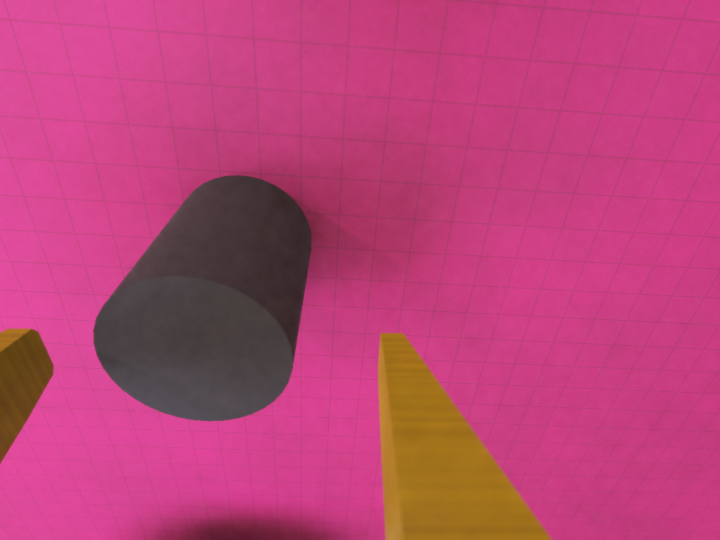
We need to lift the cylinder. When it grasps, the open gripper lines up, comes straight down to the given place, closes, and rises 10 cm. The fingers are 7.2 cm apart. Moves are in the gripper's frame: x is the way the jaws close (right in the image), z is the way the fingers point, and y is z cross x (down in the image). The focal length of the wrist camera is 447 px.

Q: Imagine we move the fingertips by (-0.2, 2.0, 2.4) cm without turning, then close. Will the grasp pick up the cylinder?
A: Yes.

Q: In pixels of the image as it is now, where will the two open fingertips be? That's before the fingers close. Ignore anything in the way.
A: (110, 343) and (364, 346)

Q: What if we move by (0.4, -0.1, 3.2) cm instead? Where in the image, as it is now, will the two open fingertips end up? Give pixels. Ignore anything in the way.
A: (126, 266) and (388, 270)

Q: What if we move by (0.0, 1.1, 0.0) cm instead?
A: (62, 383) and (376, 386)
